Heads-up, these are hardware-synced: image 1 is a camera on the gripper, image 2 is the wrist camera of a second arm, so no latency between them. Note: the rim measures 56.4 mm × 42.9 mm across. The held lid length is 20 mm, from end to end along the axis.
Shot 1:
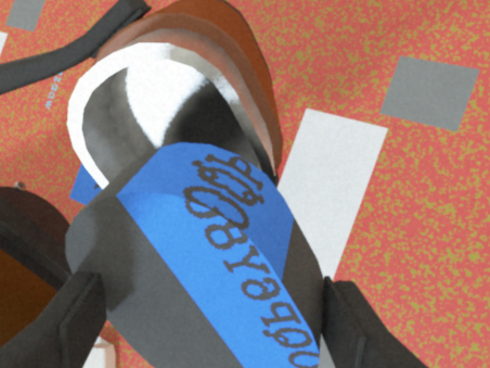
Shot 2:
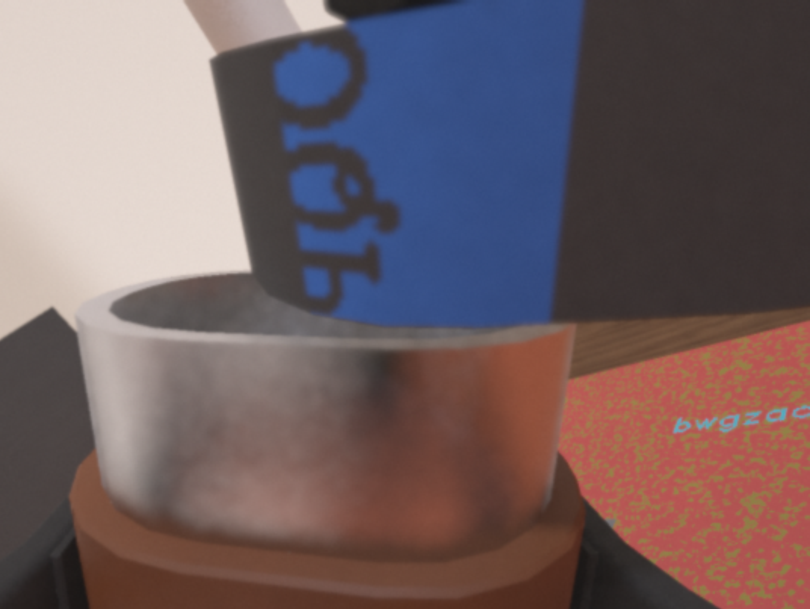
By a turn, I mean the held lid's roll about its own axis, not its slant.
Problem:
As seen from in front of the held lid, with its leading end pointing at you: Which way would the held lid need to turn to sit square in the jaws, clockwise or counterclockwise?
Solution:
counterclockwise

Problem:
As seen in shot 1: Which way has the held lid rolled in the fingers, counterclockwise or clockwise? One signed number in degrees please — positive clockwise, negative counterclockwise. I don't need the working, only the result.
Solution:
-32.6
